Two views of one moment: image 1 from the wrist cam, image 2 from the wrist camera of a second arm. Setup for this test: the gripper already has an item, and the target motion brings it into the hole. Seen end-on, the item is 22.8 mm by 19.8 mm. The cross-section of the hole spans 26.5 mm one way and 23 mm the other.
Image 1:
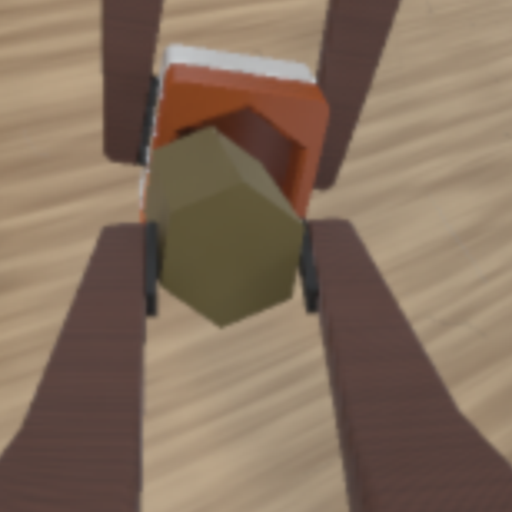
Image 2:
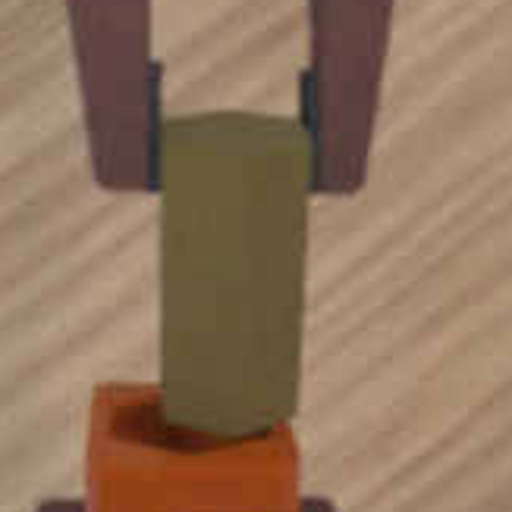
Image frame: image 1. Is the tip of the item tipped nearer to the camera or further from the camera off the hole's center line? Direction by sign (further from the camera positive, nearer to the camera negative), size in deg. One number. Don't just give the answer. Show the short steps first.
If it were straight, the item would be seen about 24° from end-on
It's seen about 15° from end-on
Its back end leans 24 - 15 = 9° nearer to the camera, so its tip points further from the camera
=> 9

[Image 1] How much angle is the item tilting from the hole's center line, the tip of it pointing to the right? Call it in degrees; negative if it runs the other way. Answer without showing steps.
-4

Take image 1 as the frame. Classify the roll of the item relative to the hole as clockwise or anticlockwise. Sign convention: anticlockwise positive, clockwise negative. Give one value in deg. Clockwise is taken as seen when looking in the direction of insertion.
1

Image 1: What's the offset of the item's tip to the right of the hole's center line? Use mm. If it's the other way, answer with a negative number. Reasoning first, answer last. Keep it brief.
Tip at (202, 187), hole at (234, 176)
Gap along the axis ≈ 2.5 mm
Pushed straight in, it lands at (201, 182)
Its miss has a component of 33.5 px to the left
Scale that way ≈ 5.49 px/mm
Offset = 33.5 / 5.49 = 6.1 mm
=> -6.1
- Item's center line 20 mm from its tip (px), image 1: (214, 216)
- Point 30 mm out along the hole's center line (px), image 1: (251, 249)
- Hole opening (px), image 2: (189, 418)
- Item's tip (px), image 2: (227, 398)
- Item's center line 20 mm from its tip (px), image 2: (230, 277)
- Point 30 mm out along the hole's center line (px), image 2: (191, 221)
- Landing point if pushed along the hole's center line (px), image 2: (226, 414)

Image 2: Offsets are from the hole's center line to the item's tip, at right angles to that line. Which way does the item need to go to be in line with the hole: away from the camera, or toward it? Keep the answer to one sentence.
It needs to go toward the camera.

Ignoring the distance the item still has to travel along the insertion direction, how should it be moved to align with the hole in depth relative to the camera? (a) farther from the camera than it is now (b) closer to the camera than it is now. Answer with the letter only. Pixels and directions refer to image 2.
b

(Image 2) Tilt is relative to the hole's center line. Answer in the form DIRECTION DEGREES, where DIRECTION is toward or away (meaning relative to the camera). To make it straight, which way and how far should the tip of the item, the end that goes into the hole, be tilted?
toward 10

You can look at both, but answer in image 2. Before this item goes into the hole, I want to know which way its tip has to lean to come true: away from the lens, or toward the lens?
Toward the lens
